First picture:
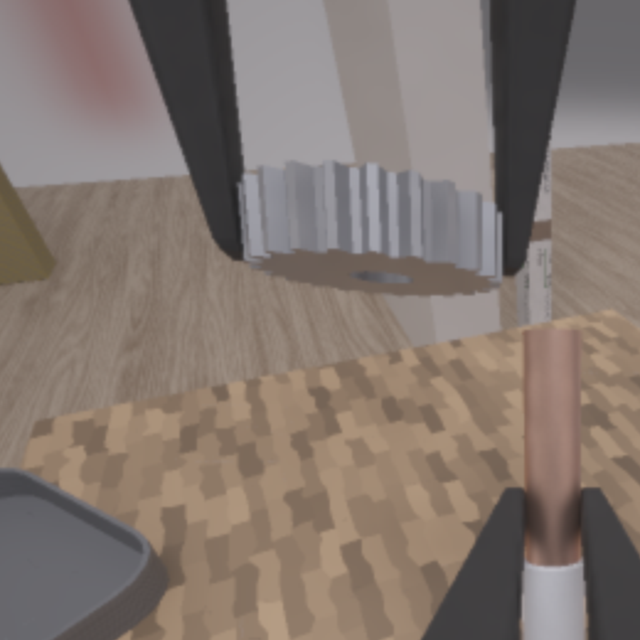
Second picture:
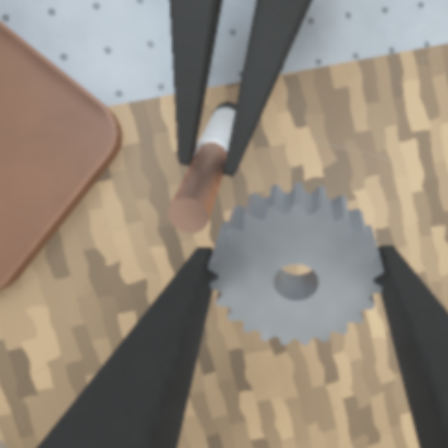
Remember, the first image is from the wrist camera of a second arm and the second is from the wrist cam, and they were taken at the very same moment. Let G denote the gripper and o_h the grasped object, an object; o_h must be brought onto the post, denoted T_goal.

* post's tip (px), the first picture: (552, 331)
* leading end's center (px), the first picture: (381, 277)
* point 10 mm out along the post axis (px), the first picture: (551, 280)
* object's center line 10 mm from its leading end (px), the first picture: (379, 223)
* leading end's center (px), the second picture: (297, 257)
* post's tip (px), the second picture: (188, 216)
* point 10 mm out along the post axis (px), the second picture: (181, 232)
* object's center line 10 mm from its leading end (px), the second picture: (296, 277)
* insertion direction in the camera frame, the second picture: [-0.04, -0.59, 0.81]
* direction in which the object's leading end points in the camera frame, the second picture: [-0.01, -0.57, 0.82]
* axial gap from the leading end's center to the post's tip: 10.3 mm
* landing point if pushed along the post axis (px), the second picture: (296, 239)
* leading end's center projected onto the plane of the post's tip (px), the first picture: (385, 331)
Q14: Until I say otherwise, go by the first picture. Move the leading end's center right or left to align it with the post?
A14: right
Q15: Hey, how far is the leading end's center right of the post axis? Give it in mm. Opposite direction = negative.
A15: -33.9
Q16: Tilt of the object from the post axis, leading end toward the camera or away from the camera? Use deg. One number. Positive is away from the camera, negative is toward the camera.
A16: 1
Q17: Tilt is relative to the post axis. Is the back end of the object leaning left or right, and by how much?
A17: Right, 2°
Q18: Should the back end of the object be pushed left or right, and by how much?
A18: Left, 2°
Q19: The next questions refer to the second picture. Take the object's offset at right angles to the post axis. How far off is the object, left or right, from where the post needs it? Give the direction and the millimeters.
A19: 34.2 mm right
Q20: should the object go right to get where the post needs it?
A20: no
